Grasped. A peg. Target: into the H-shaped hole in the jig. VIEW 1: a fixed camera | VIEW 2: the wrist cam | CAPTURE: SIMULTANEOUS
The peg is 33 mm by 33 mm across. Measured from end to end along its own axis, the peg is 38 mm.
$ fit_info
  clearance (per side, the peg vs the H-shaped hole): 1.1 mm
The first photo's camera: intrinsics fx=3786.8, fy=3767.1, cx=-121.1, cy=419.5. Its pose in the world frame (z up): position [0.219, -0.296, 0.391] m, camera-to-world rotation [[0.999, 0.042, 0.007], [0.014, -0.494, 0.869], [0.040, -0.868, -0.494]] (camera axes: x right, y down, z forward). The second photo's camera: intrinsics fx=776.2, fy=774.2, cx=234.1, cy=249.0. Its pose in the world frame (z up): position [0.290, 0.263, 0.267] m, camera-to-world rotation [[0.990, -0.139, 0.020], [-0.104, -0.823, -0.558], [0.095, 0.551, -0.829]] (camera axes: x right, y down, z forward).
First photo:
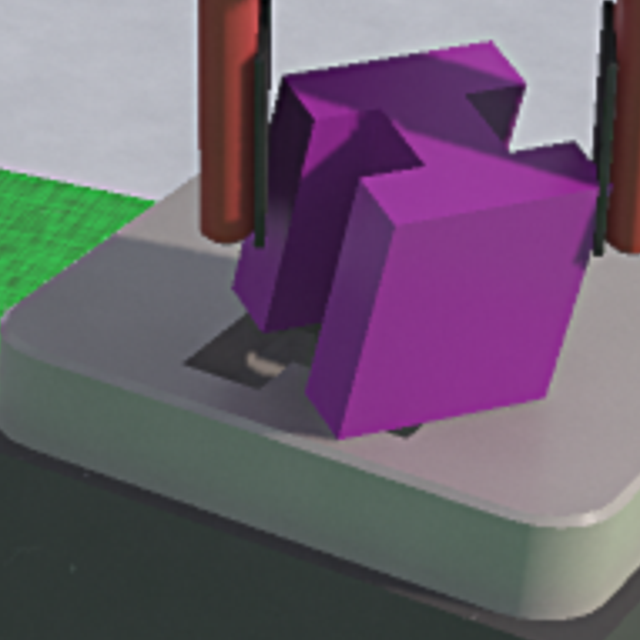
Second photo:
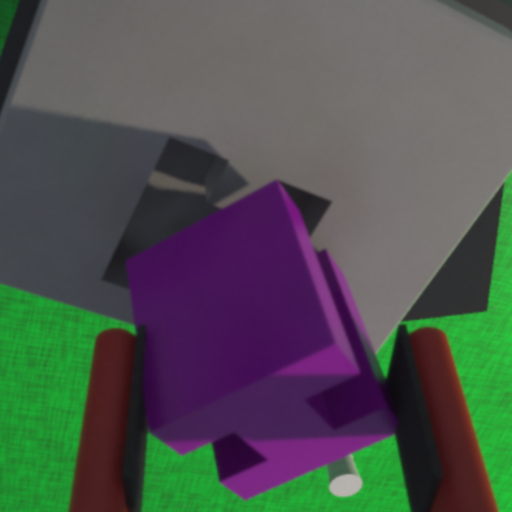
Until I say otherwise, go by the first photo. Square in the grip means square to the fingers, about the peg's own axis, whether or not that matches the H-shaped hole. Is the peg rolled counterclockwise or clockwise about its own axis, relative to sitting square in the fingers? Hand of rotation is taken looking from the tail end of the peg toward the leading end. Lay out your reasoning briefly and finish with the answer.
Across its leading end, its midline runs from (283, 363) to (488, 323)
Square in the fingers, that would run from (271, 323) to (503, 362)
So it's rolled about 29° counterclockwise
So: counterclockwise
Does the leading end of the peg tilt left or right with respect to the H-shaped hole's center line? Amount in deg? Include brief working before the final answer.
Leading end at (387, 342)
30 mm back along its center line: (432, 177)
If it were straight, that would be at (410, 150)
The difference has a component of 24.5 px right
At about 7.43 px/mm, that's 24.5 / 7.43 = 3.3 mm
Its tail end leans asin(3.3 / 30) = 6° that way, so its leading end points left
So: 6° left
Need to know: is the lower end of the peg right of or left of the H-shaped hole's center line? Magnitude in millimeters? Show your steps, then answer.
Leading end at (387, 342), H-shaped hole at (350, 352)
Gap along the axis ≈ 4.2 mm
Pushed straight in, it lands at (384, 368)
Its miss has a component of 35.3 px right
Scale that way ≈ 7.12 px/mm
Offset = 35.3 / 7.12 = 5.0 mm
So: 5.0 mm right
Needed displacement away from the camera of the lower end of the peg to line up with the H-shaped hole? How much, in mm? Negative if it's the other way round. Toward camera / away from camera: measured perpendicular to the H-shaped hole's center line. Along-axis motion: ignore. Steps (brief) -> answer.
The first photo: leading end at (387, 342), H-shaped hole at (350, 352)
The second photo: leading end at (240, 267), H-shaped hole at (214, 241)
Let g be the gap along the axis, d the offset away from the first photo's camera, and s the offset to the right in the first photo
s ≈ 5.0 mm
In the first photo it looks 1.9 mm out along the axis: 0.88 g + 0.47 d = 1.9
In the second photo it looks 6.0 mm out along the axis: 0.55 g - 0.83 d + 0.12 s = 6.0
Solving: g = 4.2 mm, d = -3.7 mm
So: 3.7
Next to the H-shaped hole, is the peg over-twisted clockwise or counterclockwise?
clockwise
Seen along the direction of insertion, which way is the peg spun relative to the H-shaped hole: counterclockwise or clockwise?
It's spun clockwise.
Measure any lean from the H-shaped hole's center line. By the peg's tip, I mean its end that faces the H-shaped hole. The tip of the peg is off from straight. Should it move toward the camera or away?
toward
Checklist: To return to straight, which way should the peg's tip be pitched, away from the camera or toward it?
The tip should be pitched 12° toward the camera.
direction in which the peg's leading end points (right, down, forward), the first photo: [-0.11, 0.74, 0.67]
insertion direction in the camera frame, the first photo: [-0.04, 0.87, 0.49]
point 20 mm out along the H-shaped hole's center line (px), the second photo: (222, 301)
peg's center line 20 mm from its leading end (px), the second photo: (261, 345)
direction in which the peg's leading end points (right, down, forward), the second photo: [-0.19, -0.70, 0.69]
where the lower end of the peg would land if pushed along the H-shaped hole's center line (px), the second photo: (238, 256)
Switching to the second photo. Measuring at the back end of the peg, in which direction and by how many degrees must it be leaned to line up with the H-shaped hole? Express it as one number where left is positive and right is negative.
+4°
